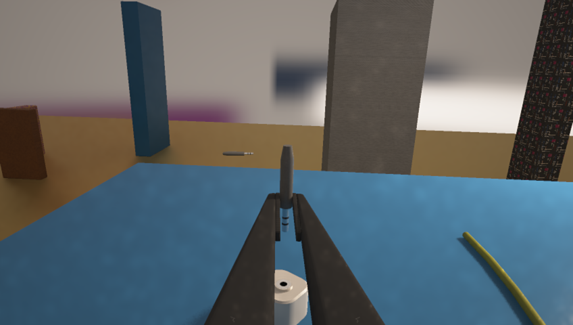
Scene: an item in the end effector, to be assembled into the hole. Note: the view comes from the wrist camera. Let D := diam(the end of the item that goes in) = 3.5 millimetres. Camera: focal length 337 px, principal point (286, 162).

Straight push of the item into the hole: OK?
Yes. It's lined up and straight, so guide it straight in.
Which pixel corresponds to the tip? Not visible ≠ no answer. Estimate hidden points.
(284, 231)
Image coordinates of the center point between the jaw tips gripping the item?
(285, 196)
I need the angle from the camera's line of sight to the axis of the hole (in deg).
54 deg
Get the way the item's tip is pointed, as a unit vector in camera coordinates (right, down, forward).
[-0.03, 0.96, 0.28]
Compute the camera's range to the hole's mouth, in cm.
19.8 cm
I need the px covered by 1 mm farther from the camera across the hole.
1.1
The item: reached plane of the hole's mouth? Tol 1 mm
no
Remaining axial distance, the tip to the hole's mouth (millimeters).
32.2 mm
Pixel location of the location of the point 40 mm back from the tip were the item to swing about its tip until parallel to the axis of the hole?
(287, 157)
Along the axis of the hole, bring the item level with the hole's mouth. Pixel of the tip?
(283, 284)
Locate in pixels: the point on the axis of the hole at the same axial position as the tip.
(285, 231)
